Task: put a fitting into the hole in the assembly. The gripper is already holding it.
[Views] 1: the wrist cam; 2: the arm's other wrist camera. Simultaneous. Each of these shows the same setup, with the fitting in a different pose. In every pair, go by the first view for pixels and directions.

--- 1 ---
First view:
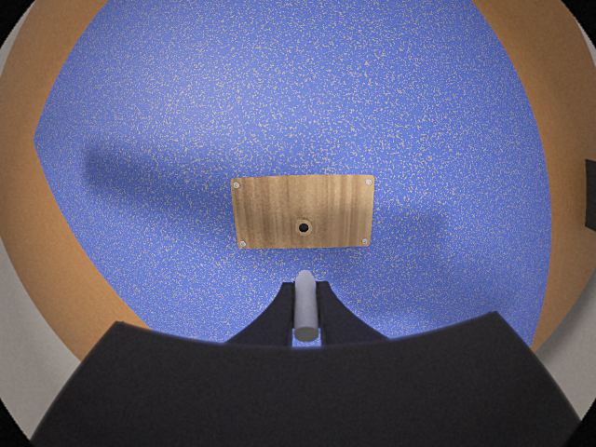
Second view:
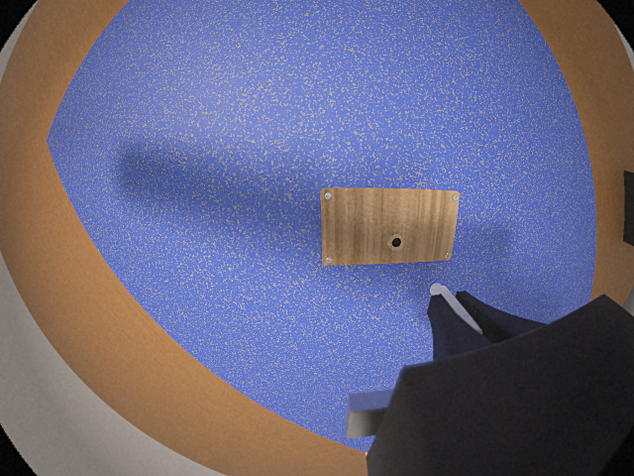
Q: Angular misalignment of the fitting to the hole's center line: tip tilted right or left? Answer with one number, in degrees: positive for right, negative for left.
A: 0
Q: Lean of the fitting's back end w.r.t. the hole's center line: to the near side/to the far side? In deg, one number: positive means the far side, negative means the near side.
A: 0
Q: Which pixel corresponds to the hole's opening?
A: [303, 227]
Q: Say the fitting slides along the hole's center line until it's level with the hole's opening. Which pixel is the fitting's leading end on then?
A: [303, 227]

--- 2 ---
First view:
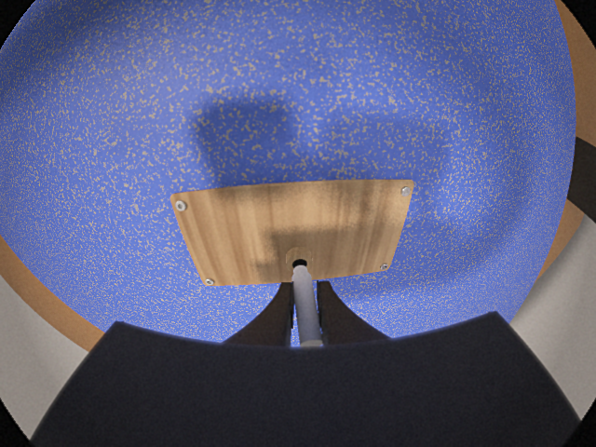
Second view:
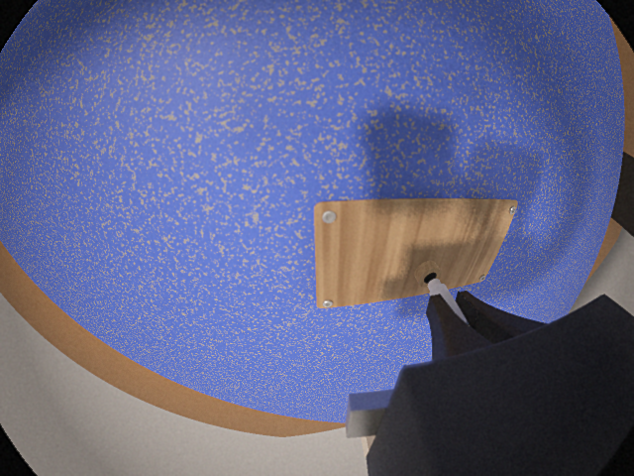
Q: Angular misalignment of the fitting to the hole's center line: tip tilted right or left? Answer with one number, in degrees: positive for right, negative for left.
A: 0
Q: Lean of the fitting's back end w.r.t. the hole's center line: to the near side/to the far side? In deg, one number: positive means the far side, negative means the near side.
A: 0
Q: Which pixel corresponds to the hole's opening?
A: [299, 264]
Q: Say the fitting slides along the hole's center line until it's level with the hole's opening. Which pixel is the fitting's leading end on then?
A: [299, 264]

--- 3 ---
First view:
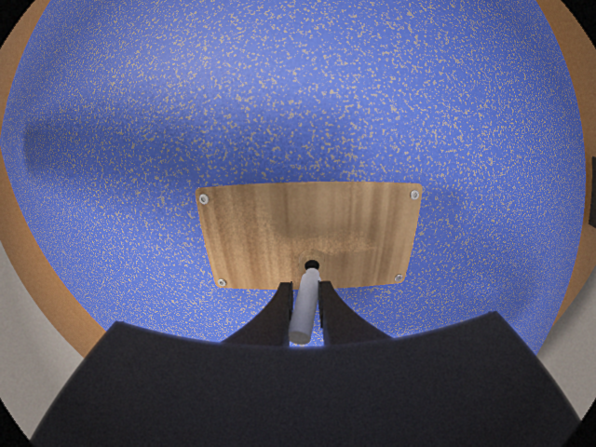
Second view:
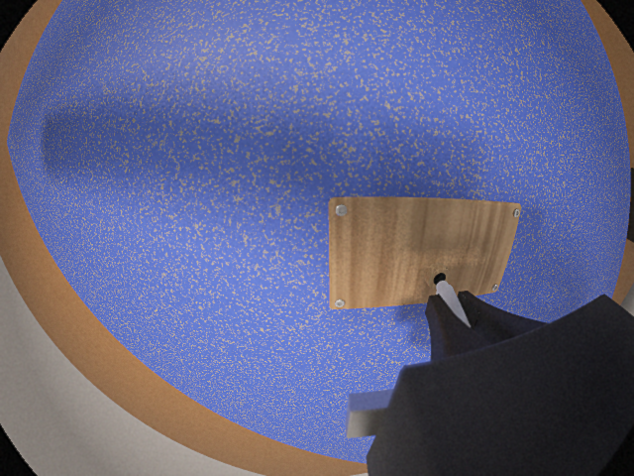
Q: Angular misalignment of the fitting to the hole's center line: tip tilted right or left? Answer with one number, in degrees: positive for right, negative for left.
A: 10
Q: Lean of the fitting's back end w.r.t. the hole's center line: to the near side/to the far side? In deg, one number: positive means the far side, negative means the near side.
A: 1
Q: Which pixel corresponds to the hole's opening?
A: [312, 266]
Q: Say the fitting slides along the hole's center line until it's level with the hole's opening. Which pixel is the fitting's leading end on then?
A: [312, 269]

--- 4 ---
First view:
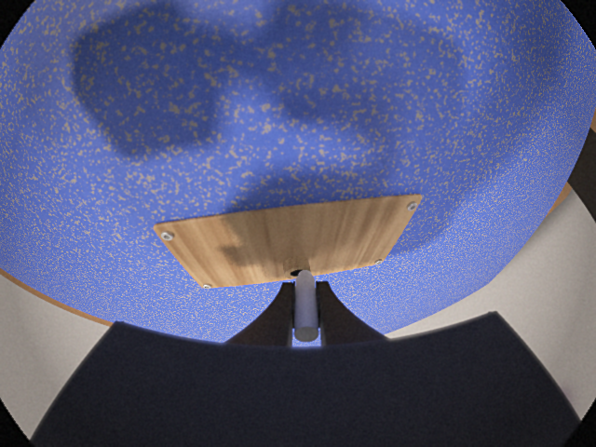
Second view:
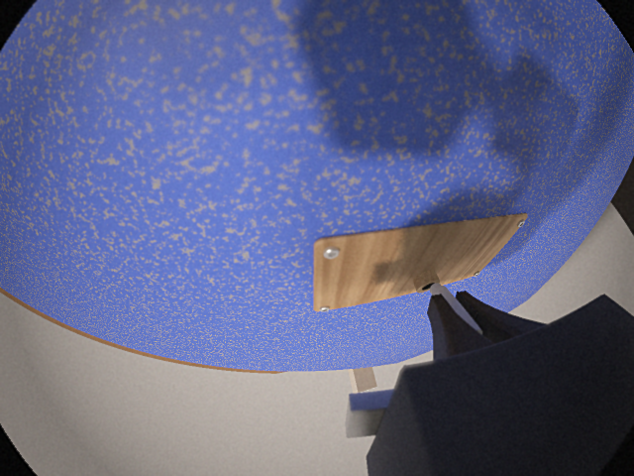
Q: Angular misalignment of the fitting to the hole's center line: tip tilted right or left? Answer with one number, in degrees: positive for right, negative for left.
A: 6
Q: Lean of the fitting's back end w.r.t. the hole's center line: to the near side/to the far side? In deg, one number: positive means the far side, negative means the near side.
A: -33
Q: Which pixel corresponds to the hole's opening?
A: [297, 273]
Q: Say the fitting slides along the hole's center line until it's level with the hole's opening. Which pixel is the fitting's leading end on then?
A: [304, 271]
